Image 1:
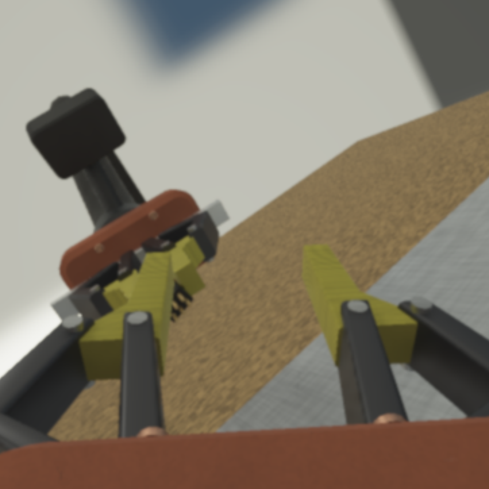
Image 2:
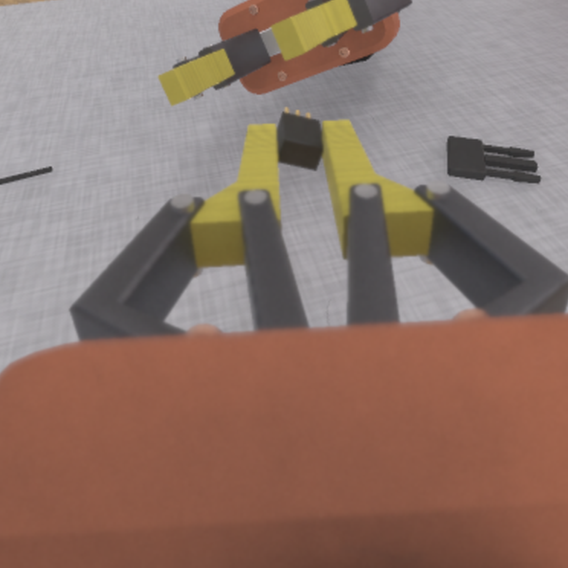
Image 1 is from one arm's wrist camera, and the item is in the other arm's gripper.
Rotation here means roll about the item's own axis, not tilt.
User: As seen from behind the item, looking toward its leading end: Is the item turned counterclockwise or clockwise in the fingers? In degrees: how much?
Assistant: Clockwise, 18°
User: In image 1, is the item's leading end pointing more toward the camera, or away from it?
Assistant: Toward
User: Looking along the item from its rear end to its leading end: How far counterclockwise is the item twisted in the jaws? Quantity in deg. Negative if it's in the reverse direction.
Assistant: -18
